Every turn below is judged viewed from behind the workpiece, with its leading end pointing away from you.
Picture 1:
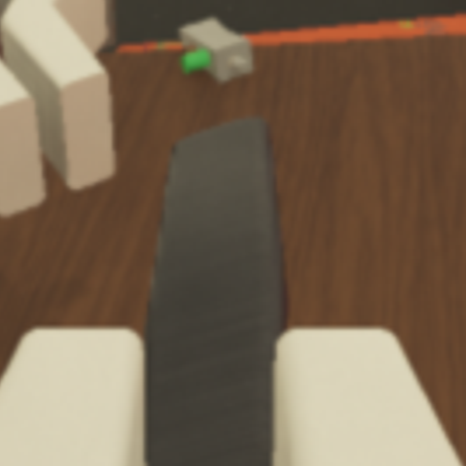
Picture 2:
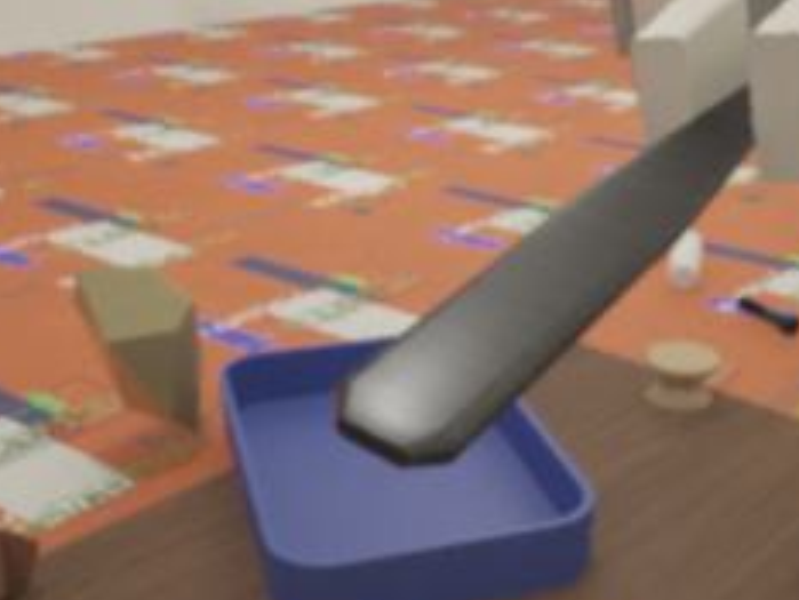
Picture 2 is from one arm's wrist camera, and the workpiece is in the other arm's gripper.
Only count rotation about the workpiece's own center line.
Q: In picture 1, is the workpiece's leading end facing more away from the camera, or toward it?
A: away

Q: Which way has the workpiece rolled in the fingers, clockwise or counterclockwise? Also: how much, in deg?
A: 19 degrees counterclockwise

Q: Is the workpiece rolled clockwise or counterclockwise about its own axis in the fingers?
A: counterclockwise
